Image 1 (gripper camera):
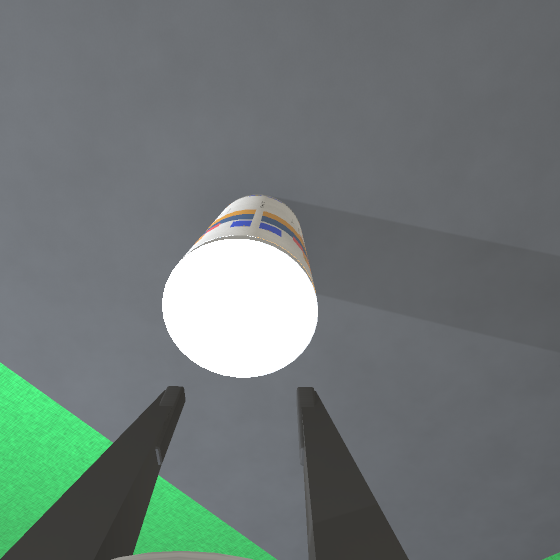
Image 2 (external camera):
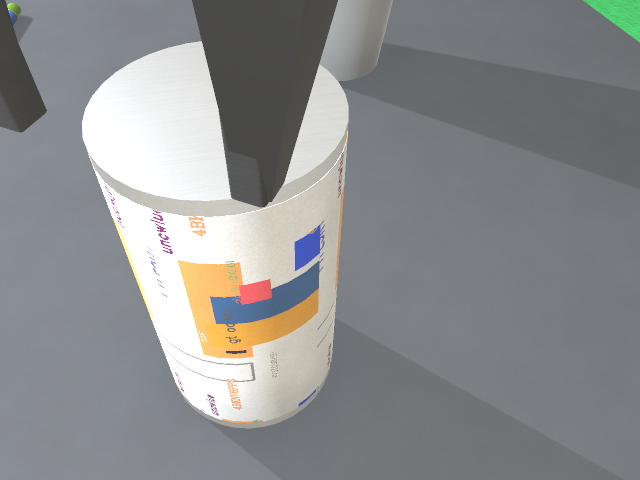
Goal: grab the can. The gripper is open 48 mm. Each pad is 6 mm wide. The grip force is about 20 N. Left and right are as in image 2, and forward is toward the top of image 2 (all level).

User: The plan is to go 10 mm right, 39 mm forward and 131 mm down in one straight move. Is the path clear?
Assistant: No.
